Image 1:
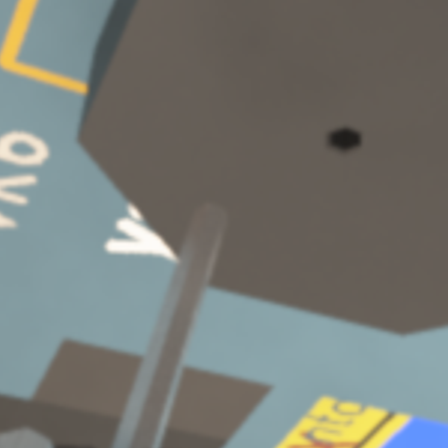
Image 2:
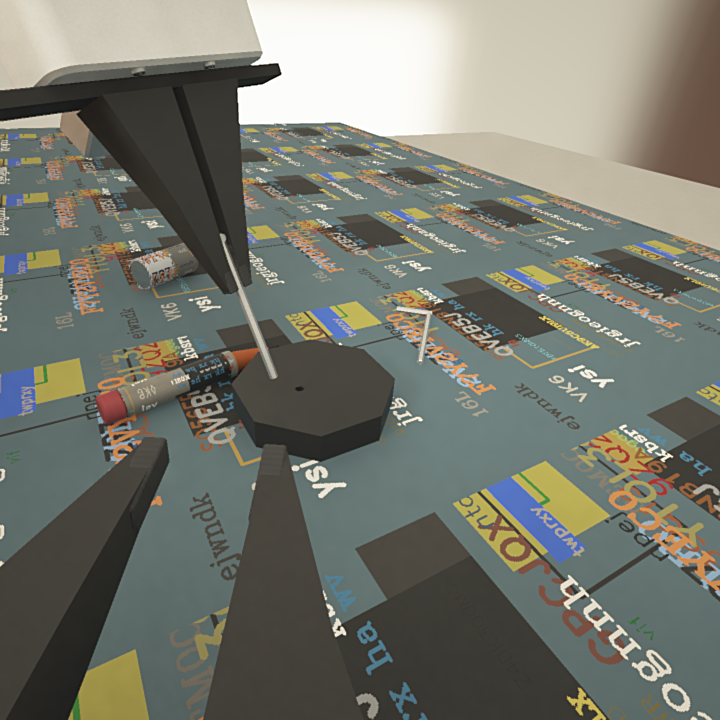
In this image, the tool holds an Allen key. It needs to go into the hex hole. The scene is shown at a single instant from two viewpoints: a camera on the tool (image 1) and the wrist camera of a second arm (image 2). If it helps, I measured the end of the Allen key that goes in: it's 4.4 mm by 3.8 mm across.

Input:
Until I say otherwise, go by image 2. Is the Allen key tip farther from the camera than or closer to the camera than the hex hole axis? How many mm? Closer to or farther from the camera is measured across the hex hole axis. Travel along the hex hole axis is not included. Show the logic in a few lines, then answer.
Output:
Image 2: tip at (274, 377), hex hole at (299, 388)
Image 1: tip at (211, 215), hex hole at (345, 141)
Let g be the gap along the axis, d the offset away from image 2's camera, and s the offset to the right in image 2
s ≈ -13.5 mm
In image 2 it looks 5.9 mm out along the axis: 0.8 g + 0.6 d + 0.02 s = 5.9
In image 1 it looks 10.0 mm out along the axis: 0.75 g - 0.46 d + 0.47 s = 10.0
Solving: g = 15.5 mm, d = -10.3 mm
Final answer: 10.3 mm closer

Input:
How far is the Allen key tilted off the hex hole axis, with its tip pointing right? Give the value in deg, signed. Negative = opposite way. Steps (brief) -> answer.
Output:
Tip at (274, 377)
50 mm back along its center line: (239, 289)
If it were straight, that would be at (270, 291)
The difference has a component of 32.2 px left
At about 2.1 px/mm, that's 32.2 / 2.1 = 15.3 mm
Its tail end leans asin(15.3 / 50) = 18° that way, so its tip points right
Final answer: 18

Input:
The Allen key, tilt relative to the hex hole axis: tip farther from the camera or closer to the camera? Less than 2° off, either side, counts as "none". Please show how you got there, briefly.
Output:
If it were straight, the Allen key would be seen about 55° from end-on
It's seen about 69° from end-on
Its tail end leans 69 - 55 = 14° farther from the camera, so its tip points closer to the camera
Final answer: Closer
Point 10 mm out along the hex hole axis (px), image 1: (344, 197)
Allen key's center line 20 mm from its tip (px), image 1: (182, 303)
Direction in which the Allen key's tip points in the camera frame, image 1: [-0.02, -0.52, 0.85]
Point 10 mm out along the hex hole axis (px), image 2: (299, 373)
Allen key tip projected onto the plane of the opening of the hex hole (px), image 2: (275, 400)
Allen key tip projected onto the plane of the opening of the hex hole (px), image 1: (220, 126)

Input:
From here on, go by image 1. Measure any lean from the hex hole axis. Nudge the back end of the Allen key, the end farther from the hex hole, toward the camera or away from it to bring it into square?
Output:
Away from it

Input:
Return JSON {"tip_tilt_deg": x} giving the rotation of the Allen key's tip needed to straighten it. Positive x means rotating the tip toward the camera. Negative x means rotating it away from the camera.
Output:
{"tip_tilt_deg": 21}
